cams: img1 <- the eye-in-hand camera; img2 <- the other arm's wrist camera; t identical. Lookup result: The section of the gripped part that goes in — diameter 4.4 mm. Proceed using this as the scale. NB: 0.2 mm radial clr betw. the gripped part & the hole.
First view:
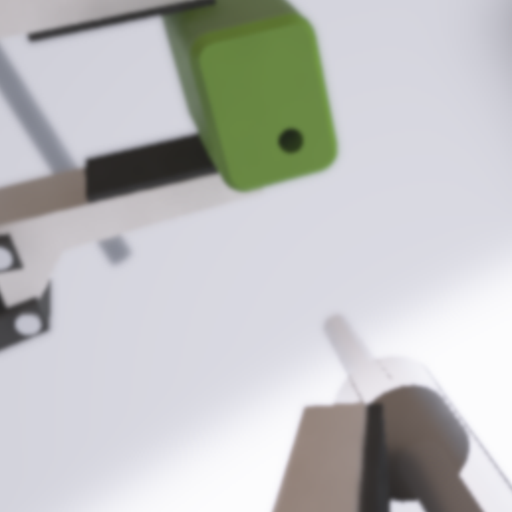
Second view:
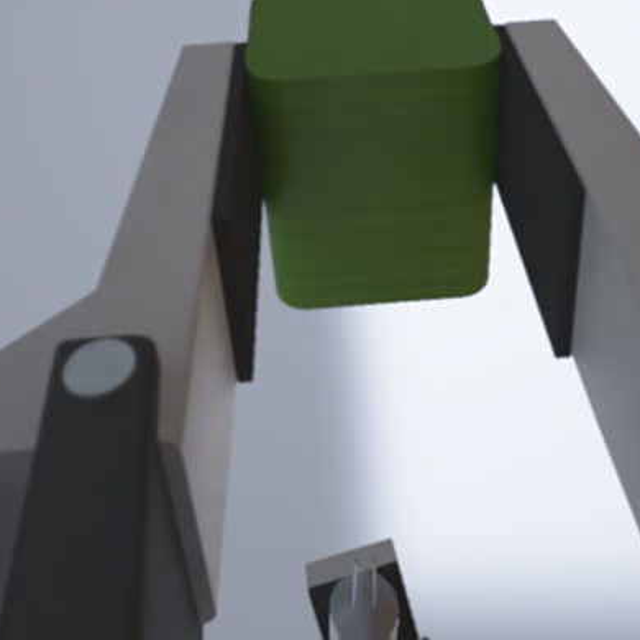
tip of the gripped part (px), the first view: [335, 325]
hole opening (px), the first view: [290, 140]
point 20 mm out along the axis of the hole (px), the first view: [319, 181]
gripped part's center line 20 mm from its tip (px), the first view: [392, 414]
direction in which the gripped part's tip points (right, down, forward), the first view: [-0.40, -0.56, 0.73]
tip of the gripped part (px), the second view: [365, 560]
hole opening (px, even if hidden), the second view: [331, 241]
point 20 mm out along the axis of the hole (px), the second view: [339, 334]
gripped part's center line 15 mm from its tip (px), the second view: [364, 600]
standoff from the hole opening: 67 mm
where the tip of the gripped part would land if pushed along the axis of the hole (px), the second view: [346, 295]
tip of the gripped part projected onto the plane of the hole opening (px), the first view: [232, 147]
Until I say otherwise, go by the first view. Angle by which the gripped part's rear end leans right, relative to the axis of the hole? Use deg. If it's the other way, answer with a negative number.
+3
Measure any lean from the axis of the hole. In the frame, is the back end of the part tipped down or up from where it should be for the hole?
down
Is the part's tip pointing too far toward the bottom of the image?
No
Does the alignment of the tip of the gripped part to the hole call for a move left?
no
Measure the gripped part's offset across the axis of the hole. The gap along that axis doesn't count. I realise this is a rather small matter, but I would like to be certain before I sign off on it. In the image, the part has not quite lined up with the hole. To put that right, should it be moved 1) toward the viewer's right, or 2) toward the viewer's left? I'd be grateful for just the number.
1
